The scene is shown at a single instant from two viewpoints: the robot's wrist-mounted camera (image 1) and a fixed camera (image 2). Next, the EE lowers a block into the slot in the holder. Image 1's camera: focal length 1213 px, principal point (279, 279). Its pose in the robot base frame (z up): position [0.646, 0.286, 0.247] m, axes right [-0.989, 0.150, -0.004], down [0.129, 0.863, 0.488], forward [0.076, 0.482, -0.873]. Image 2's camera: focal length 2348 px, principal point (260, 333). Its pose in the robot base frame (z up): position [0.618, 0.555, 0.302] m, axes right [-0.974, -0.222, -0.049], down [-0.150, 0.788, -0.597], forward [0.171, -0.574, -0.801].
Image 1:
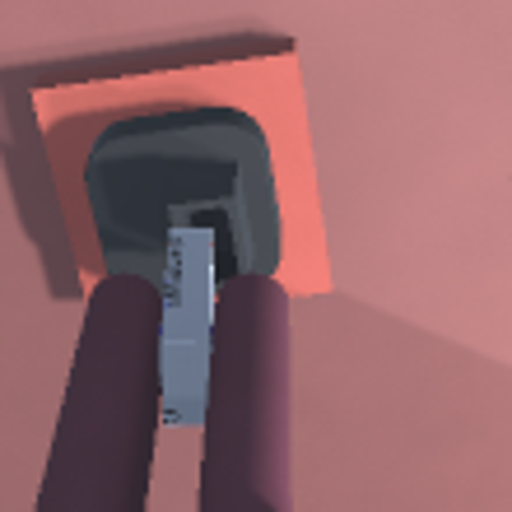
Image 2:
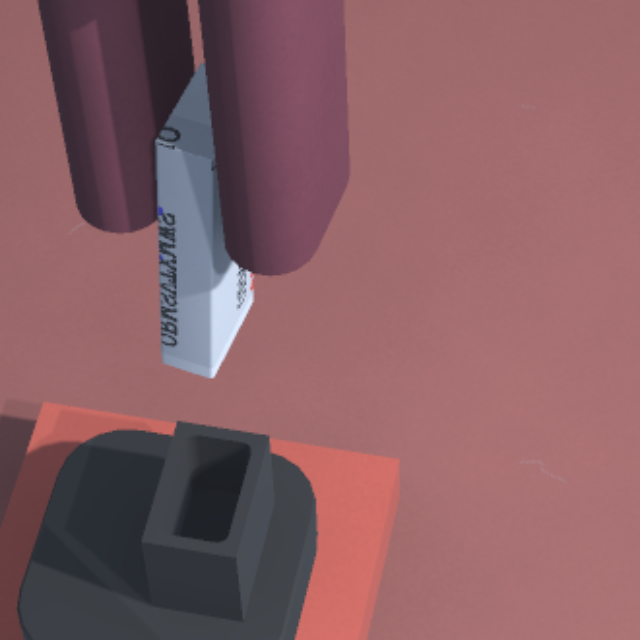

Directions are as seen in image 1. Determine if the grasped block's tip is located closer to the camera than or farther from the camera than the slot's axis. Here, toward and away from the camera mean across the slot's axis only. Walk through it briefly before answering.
Image 1: leading end at (192, 264), slot at (210, 246)
Image 2: leading end at (207, 331), slot at (206, 487)
Let g be the gap along the axis, d the offset away from image 1's camera, and s the offset to the right in image 1
s ≈ -2.9 mm
In image 1 it looks 3.4 mm out along the axis: 0.47 g + 0.88 d + 0.01 s = 3.4
In image 2 it looks 19.9 mm out along the axis: 0.55 g - 0.67 d - 0.5 s = 19.9
Solving: g = 23.2 mm, d = -8.5 mm
=> closer
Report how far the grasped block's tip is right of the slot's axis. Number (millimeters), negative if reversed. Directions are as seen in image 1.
-2.9
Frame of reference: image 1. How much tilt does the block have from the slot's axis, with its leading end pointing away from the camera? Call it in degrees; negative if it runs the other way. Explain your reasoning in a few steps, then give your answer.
Leading end at (192, 264)
30 mm back along its center line: (188, 348)
If it were straight, that would be at (179, 357)
The difference has a component of 9.7 px closer to the camera
At about 5.51 px/mm, that's 9.7 / 5.51 = 1.8 mm
Its back end leans asin(1.8 / 30) = 3° that way, so its leading end points farther from the camera
=> +3
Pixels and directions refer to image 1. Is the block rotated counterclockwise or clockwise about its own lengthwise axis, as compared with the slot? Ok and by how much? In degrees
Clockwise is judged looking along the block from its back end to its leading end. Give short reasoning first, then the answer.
Across its leading end, its midline runs from (171, 264) to (212, 263)
Matched to the slot, that would run from (171, 267) to (212, 261)
So it's rolled about 9° clockwise
=> 9 degrees clockwise
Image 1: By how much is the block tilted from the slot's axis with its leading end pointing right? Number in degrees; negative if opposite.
-2
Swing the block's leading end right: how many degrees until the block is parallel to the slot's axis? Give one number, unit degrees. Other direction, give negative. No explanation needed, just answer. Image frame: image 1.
+2
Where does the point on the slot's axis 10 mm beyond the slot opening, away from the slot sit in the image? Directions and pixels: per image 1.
(207, 271)
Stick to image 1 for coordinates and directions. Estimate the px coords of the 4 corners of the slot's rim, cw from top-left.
(178, 213), (226, 206), (240, 279), (194, 285)
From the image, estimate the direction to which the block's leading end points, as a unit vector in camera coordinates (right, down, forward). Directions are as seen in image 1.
[-0.05, -0.44, 0.90]
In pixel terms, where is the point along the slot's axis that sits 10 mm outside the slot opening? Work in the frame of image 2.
(201, 446)
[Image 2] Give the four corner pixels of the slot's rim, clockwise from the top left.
(186, 433), (253, 444), (226, 544), (157, 532)
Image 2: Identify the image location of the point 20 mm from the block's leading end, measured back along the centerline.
(207, 228)
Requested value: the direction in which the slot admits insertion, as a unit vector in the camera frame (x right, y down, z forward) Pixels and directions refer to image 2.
[0.05, 0.60, 0.80]
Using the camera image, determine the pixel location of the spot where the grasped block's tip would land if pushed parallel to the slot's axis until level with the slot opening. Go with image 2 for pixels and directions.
(219, 433)
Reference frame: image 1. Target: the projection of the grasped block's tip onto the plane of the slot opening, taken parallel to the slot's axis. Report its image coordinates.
(200, 206)
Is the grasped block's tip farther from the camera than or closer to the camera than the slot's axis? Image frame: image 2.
farther
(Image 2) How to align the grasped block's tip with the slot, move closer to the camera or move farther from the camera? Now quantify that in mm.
8.6 mm closer
